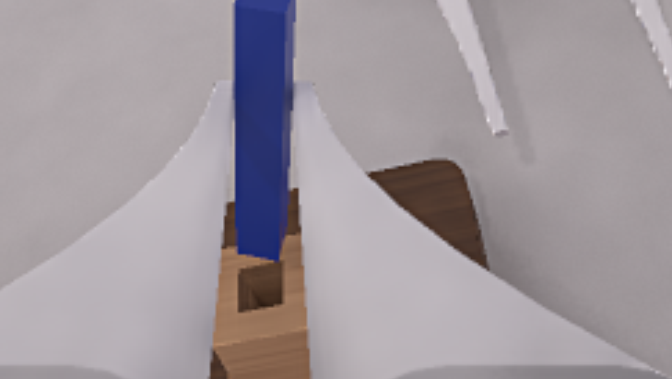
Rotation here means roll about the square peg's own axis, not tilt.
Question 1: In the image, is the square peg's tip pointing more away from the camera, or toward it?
Away
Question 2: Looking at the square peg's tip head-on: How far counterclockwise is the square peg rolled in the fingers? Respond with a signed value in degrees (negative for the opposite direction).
12
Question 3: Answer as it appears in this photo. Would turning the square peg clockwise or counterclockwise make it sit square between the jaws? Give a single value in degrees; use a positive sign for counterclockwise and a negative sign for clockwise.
12
